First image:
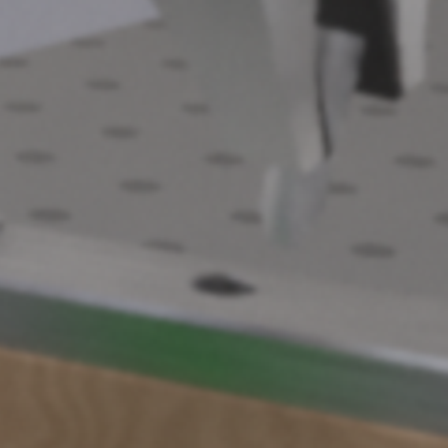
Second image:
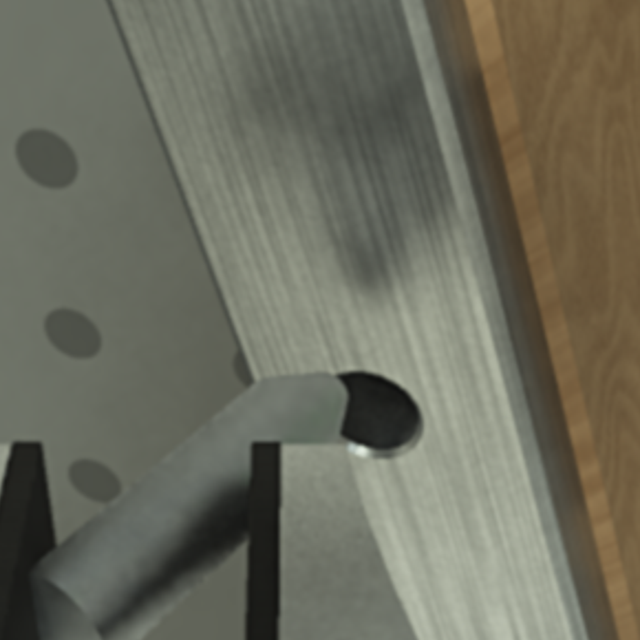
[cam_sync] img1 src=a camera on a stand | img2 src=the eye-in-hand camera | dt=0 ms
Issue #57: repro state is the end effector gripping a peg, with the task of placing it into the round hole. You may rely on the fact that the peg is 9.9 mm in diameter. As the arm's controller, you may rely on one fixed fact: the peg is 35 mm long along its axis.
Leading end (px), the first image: [280, 248]
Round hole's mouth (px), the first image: [223, 284]
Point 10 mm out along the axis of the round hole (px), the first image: [226, 225]
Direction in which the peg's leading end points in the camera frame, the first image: [-0.24, 0.97, -0.01]
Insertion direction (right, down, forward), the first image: [0.00, 0.98, 0.22]
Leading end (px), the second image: [330, 389]
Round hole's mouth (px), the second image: [368, 415]
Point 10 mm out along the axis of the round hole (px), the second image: [339, 482]
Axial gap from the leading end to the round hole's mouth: 8.1 mm
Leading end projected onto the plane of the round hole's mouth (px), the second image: [355, 337]
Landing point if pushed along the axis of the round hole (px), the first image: [278, 297]
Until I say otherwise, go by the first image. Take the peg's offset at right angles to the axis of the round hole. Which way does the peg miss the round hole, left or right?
right
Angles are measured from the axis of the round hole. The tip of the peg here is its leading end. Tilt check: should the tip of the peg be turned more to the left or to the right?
right
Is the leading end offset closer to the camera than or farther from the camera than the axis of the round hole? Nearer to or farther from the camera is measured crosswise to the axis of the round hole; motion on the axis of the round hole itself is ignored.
Closer
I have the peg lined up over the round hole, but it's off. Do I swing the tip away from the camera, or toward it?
Away from the camera.
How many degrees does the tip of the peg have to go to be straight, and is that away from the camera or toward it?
15°, away from the camera
